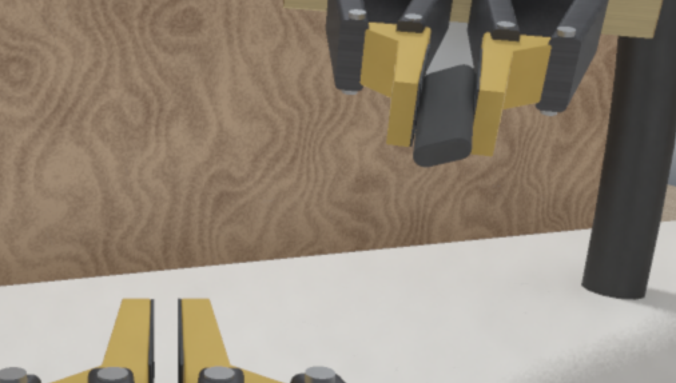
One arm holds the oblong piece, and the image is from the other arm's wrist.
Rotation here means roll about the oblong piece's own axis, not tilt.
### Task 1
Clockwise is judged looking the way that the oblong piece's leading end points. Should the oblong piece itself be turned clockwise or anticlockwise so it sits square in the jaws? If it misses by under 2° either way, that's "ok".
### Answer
anticlockwise

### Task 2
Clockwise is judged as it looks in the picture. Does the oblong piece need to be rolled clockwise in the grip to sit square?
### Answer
yes
